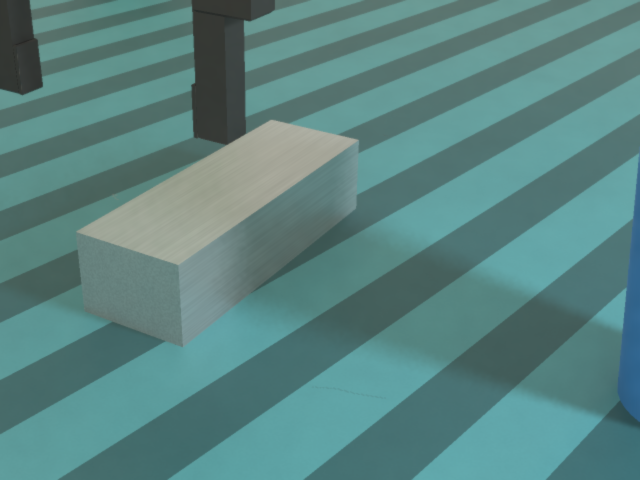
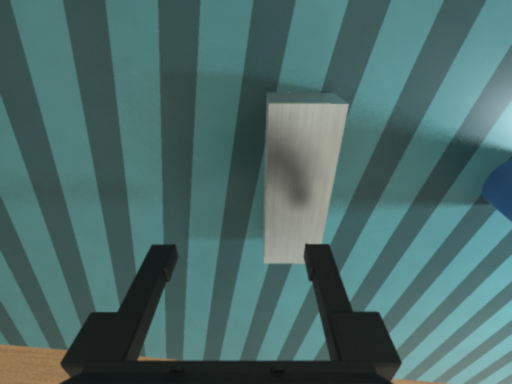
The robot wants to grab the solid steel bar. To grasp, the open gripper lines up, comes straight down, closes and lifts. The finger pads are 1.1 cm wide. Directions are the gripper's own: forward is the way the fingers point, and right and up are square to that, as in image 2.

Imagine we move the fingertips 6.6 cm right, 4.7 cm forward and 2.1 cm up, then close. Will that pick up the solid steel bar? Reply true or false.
false
